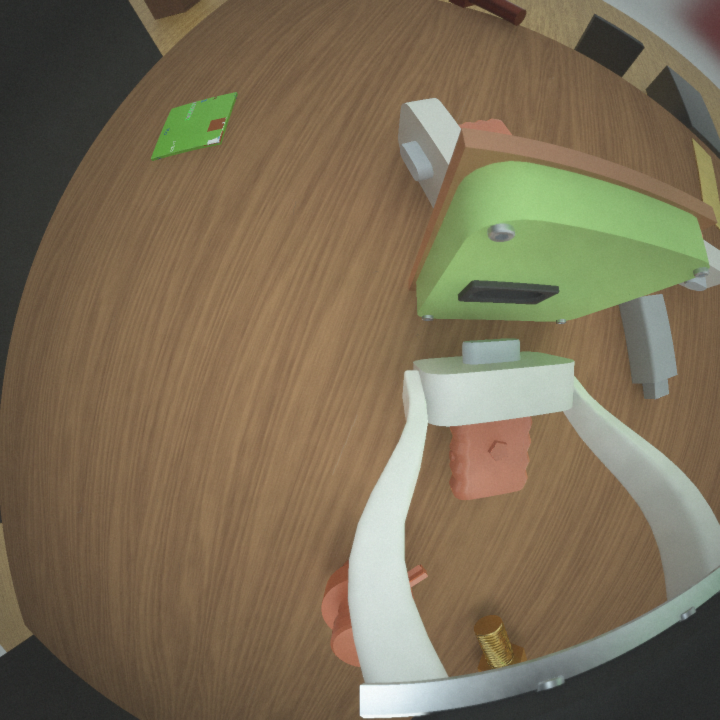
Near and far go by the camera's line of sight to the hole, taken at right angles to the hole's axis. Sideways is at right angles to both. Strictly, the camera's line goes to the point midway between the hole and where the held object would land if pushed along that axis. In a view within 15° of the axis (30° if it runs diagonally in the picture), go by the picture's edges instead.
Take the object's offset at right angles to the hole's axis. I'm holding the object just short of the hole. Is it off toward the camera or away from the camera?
It's off away from the camera.

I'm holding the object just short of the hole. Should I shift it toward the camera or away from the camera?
I should shift it toward the camera.

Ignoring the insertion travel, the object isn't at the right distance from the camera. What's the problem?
It's too far from the camera.

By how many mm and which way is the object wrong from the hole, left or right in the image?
6.7 mm left

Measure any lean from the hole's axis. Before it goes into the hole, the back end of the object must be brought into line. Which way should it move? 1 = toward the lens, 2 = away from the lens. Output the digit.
1

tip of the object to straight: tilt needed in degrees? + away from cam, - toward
+12°
